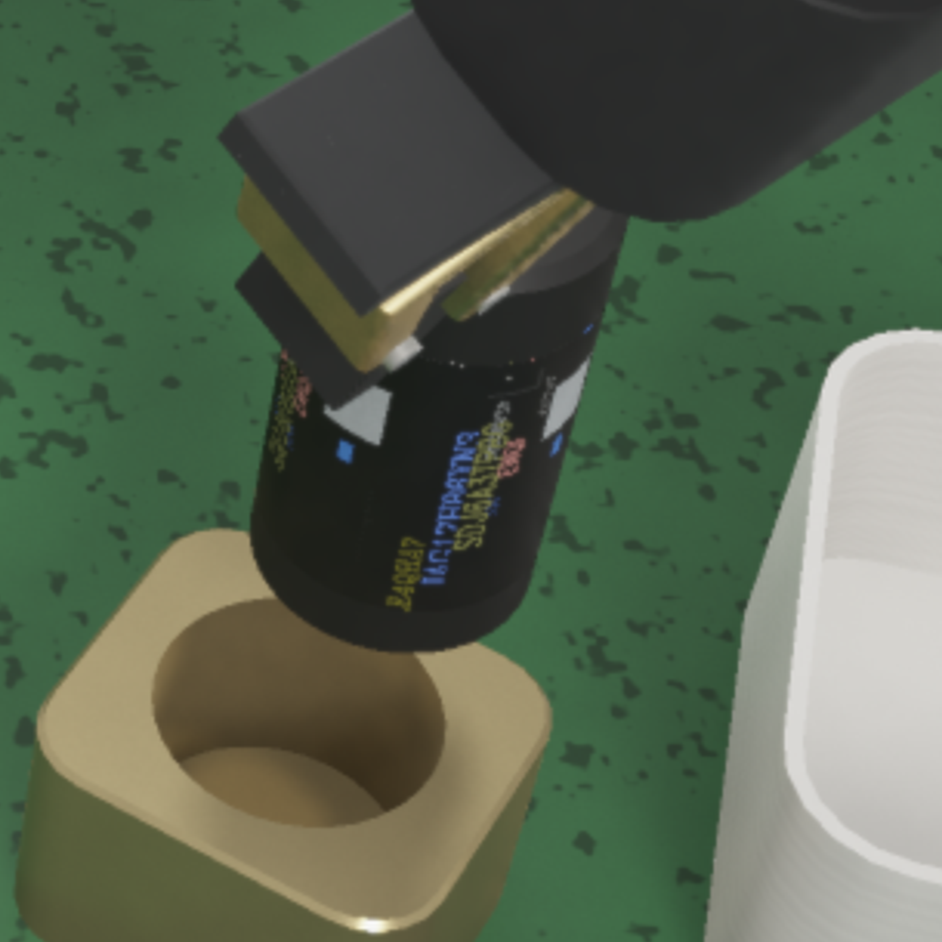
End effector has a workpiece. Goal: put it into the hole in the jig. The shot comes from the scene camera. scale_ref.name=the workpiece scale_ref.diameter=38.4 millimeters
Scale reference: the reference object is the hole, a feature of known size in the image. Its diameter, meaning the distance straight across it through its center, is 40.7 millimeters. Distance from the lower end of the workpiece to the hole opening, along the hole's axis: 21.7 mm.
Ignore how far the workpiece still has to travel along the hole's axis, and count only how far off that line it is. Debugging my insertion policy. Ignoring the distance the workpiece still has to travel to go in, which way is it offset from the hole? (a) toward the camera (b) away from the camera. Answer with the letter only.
b

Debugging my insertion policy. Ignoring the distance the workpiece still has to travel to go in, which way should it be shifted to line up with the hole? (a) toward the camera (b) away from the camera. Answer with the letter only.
a

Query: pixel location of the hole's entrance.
[298, 709]

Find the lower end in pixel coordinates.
[388, 553]

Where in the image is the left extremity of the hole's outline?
[154, 674]

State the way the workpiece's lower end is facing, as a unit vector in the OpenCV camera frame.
[-0.02, 0.71, 0.71]

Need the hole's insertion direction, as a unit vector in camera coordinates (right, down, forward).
[-0.03, 0.72, 0.70]

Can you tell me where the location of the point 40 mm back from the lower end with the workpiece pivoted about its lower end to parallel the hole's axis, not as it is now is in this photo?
[436, 347]

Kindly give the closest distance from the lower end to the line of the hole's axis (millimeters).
14.4 mm
